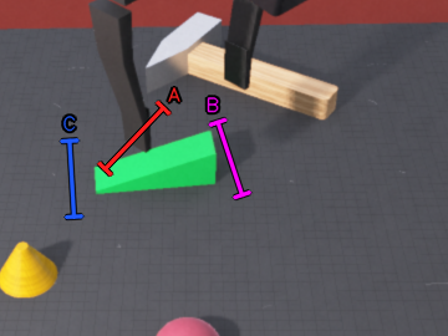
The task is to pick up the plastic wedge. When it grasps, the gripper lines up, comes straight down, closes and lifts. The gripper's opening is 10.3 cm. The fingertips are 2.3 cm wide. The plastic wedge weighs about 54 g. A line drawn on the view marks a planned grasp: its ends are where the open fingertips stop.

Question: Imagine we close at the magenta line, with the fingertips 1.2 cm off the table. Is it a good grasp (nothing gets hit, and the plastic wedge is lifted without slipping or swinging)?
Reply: No.
